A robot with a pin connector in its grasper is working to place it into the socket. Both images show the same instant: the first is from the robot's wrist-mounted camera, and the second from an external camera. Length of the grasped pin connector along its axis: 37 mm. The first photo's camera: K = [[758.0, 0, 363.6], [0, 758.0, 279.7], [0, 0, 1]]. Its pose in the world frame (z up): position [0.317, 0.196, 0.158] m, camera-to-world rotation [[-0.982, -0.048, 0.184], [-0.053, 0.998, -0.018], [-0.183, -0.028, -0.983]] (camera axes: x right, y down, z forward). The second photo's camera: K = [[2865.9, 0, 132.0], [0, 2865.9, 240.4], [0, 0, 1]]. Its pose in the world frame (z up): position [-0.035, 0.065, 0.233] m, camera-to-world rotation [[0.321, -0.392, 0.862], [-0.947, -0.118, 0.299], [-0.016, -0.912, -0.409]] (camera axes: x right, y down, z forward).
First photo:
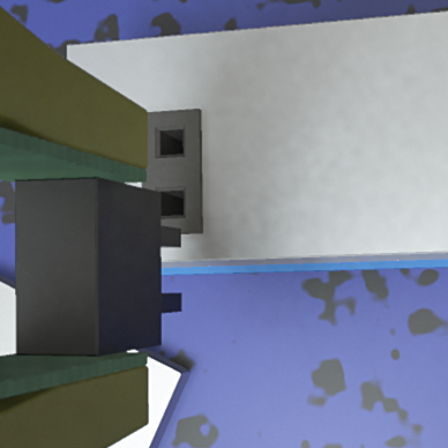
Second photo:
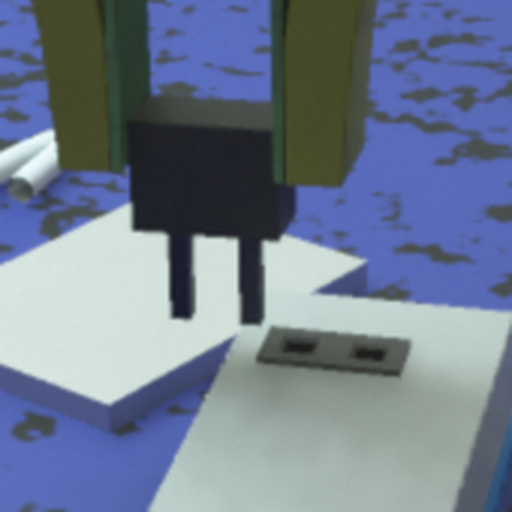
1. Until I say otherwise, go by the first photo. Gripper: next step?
Move the pin connector 0.018 m toward the top of the picture and 0.007 m further from the camera. Then push it straight in.
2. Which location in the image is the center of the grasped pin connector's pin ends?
[172, 270]
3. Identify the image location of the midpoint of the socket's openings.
[170, 172]
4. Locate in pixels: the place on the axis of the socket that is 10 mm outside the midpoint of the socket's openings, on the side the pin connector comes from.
[146, 162]
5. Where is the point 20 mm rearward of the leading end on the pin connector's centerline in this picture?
[117, 268]
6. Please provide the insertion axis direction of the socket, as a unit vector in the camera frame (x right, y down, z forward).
[0.18, 0.03, 0.98]
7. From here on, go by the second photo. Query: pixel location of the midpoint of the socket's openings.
[334, 348]
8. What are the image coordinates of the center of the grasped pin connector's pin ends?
[217, 318]
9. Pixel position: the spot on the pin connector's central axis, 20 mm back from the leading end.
[214, 207]
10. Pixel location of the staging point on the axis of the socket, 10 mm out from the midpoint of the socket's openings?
[334, 294]
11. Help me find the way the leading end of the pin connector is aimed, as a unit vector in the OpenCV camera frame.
[0.04, 0.92, 0.39]
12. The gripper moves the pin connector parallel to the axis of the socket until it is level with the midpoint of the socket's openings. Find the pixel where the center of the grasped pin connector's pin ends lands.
[217, 342]
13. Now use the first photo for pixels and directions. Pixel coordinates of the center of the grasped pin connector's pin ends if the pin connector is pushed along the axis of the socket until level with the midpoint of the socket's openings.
[182, 271]
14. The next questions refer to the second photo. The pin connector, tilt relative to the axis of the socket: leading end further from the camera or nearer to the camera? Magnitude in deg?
1.3 degrees nearer
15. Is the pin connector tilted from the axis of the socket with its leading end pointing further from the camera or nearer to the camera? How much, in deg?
1.3 degrees nearer
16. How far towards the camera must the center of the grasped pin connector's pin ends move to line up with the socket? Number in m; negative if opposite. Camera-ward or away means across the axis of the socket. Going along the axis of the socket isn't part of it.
+0.002
